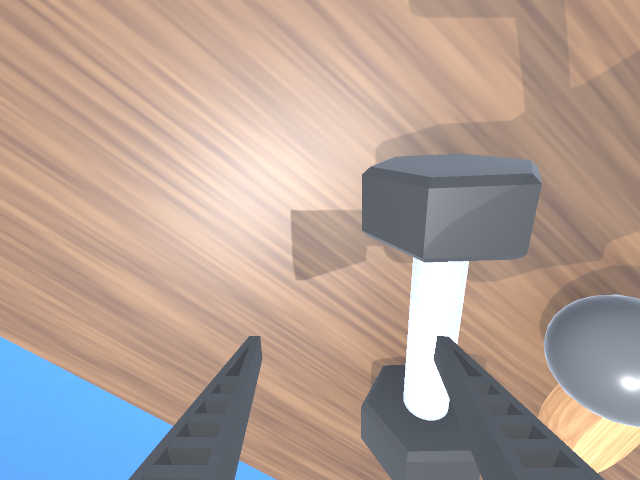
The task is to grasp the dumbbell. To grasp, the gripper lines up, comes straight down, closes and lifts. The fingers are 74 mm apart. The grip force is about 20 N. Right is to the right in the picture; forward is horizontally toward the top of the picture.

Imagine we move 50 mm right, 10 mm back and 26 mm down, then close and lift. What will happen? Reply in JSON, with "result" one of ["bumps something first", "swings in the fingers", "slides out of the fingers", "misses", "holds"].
{"result": "holds"}

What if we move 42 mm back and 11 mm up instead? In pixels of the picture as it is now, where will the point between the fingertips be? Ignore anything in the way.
[346, 441]

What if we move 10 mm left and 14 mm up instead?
[324, 371]
